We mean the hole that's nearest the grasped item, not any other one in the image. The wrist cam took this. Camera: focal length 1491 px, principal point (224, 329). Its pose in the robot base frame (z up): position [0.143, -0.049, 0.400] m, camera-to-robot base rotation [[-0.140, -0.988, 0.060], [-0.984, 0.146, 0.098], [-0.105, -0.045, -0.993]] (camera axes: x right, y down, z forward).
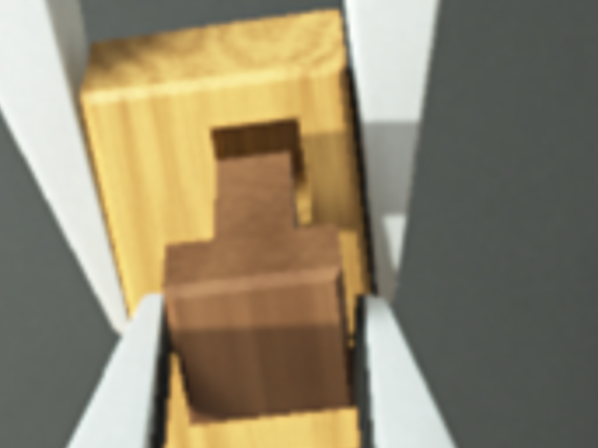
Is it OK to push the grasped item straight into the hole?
Yes. It's lined up and straight, so push it straight in.
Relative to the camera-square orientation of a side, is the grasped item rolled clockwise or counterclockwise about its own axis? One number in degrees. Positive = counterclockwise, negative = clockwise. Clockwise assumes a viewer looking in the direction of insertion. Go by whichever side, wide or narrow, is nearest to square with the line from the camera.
+6
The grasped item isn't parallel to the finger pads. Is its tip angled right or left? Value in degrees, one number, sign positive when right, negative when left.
-1
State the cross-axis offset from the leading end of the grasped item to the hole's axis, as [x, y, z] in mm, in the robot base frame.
[0.4, -0.6, 0.3]
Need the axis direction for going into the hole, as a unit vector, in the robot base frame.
[0.62, -0.02, -0.78]
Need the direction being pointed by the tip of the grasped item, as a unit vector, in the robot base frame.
[0.62, -0.01, -0.78]
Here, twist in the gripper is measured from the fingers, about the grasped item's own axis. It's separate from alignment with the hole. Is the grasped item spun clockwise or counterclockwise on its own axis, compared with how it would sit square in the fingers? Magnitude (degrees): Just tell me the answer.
counterclockwise, 8 degrees
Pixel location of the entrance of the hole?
(263, 177)
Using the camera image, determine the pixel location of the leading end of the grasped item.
(259, 201)
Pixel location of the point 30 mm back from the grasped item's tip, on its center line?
(263, 343)
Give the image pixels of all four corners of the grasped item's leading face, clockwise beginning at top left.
(221, 162), (284, 155), (295, 239), (235, 246)
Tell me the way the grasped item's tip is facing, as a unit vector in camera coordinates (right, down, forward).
[0.01, -0.58, 0.81]
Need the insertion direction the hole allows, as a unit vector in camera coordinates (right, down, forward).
[0.01, -0.58, 0.81]
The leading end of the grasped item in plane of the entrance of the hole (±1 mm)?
no
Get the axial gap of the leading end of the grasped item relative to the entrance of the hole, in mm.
5.0 mm
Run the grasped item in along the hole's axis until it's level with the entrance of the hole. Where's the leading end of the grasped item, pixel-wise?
(259, 181)
